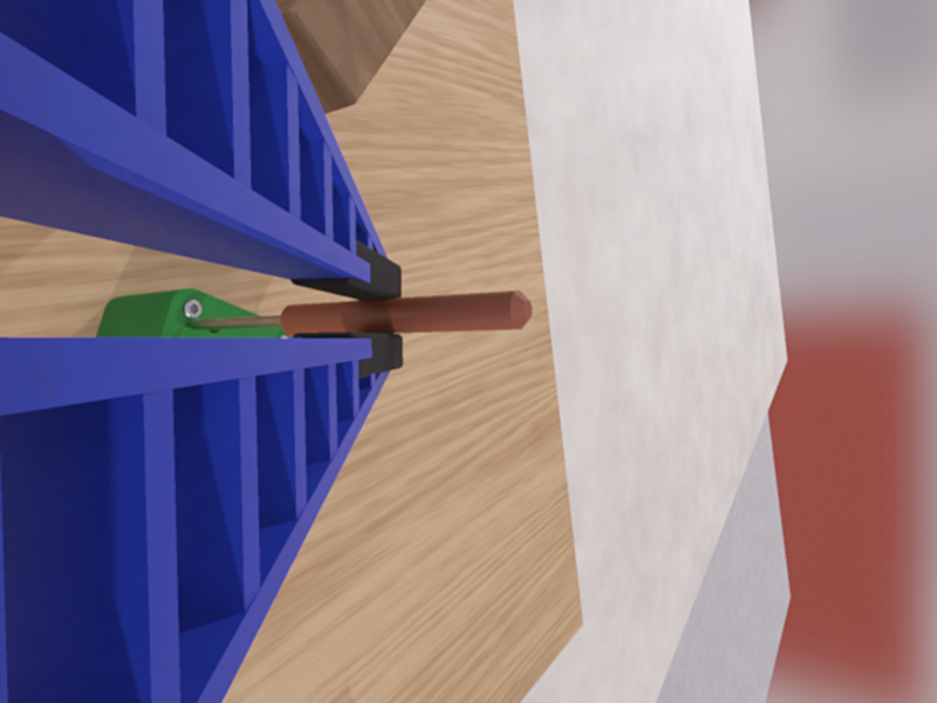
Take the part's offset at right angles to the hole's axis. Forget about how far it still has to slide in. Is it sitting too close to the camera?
Yes
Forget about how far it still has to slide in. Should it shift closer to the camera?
No
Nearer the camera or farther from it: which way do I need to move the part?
Farther from it.
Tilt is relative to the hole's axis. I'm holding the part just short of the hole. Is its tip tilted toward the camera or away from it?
Toward the camera.
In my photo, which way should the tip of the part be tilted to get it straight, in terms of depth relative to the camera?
Away from the camera
